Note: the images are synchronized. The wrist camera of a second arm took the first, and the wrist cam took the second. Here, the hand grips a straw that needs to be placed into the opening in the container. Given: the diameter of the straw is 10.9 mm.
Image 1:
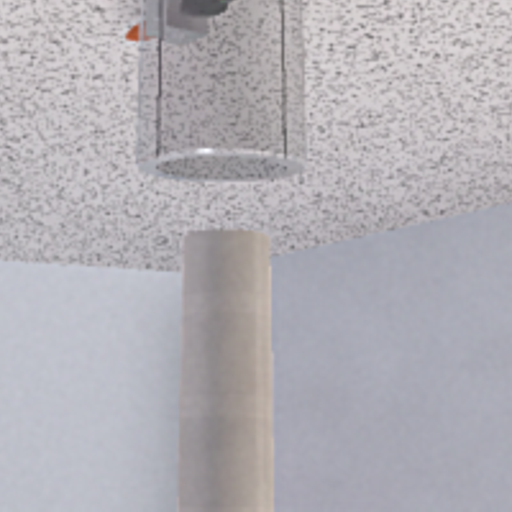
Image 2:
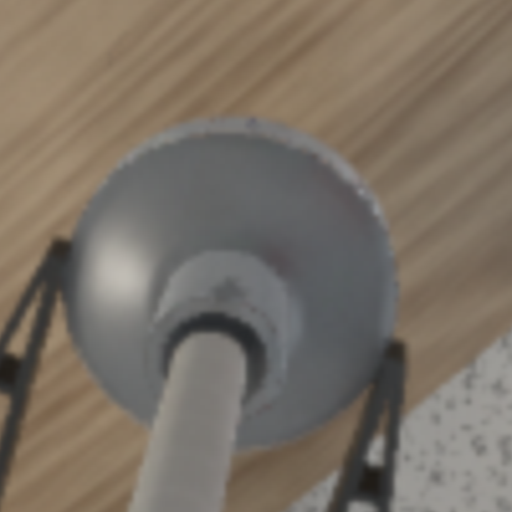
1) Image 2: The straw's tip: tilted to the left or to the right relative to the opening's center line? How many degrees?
0 degrees
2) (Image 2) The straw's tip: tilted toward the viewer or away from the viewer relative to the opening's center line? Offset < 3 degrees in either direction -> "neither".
toward
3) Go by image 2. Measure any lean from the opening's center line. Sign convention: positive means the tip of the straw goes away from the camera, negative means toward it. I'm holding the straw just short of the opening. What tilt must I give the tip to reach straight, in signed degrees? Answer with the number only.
6
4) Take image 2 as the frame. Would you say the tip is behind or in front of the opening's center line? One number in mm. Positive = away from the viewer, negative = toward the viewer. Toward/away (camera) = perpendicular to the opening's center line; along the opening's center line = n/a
-2.0
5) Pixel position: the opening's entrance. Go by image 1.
(221, 168)
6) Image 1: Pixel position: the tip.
(226, 238)
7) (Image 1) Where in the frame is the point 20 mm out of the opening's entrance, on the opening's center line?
(221, 338)
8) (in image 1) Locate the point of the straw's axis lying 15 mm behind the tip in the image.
(226, 368)
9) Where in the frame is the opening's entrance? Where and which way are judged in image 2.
(214, 362)
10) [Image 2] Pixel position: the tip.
(210, 365)
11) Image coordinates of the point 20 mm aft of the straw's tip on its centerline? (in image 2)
(197, 419)
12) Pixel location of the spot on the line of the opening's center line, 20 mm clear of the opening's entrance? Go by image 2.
(205, 402)
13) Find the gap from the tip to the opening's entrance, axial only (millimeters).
8.3
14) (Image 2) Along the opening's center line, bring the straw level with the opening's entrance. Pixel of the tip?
(213, 350)
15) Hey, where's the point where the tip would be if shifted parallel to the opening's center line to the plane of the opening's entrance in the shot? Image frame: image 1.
(226, 171)
